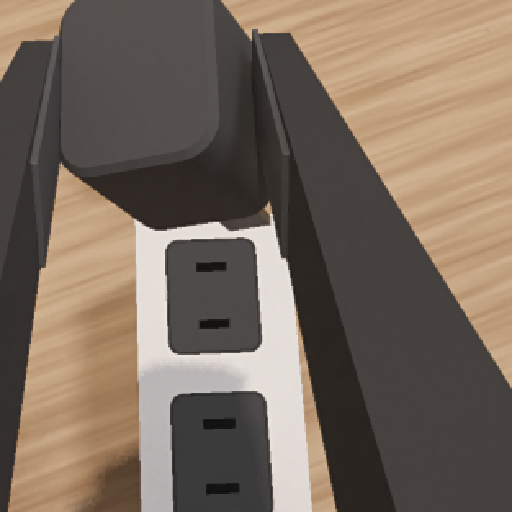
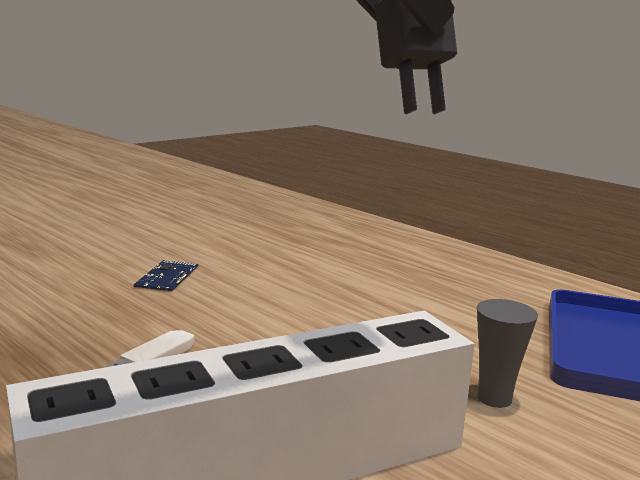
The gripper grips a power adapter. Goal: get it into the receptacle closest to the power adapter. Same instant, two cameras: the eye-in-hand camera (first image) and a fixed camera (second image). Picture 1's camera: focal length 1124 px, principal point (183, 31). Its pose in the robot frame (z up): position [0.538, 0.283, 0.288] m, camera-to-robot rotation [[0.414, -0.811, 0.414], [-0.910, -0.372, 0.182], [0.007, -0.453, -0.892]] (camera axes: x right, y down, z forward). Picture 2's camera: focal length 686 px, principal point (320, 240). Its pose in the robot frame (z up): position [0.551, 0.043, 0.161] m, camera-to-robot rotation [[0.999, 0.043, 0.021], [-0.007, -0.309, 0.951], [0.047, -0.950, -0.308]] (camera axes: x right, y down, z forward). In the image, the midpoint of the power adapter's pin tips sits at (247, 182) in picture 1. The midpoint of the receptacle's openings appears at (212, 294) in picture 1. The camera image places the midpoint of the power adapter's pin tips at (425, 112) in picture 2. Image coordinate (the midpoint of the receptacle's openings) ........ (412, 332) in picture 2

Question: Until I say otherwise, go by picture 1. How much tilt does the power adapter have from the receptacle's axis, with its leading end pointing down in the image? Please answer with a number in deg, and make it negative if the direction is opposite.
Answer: 0
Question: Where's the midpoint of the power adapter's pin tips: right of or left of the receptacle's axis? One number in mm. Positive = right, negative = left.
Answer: 2
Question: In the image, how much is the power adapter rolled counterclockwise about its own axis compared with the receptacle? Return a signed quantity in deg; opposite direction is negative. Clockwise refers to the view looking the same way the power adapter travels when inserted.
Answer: 0
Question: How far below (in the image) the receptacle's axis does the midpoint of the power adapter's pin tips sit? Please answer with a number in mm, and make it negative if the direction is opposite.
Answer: 6
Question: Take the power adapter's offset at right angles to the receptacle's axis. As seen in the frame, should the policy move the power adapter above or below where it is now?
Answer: Above
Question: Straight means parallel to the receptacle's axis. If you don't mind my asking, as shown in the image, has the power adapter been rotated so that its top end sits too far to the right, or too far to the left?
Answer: Its top end sits 22° too far to the left.
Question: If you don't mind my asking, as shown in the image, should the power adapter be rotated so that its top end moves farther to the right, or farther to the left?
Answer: Its top end should move 22° farther to the right.
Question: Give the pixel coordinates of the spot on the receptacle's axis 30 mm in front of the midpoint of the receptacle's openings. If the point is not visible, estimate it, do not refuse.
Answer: (217, 257)
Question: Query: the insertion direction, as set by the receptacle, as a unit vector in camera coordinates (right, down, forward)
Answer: [-0.01, 0.45, 0.89]
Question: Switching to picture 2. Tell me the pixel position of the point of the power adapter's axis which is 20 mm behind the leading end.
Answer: (418, 58)
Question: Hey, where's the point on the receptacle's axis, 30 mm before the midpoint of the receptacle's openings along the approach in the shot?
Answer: (419, 264)
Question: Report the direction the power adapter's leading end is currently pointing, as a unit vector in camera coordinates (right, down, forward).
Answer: [0.11, 0.99, -0.03]
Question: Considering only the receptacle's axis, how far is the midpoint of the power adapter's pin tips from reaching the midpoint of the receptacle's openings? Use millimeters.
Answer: 91 mm
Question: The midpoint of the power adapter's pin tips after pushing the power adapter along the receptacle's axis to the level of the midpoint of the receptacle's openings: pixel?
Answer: (404, 336)
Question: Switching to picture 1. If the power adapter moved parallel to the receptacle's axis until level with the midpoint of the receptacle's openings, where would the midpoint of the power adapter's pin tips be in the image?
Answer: (223, 319)
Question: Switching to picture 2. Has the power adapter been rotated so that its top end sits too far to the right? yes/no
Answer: no
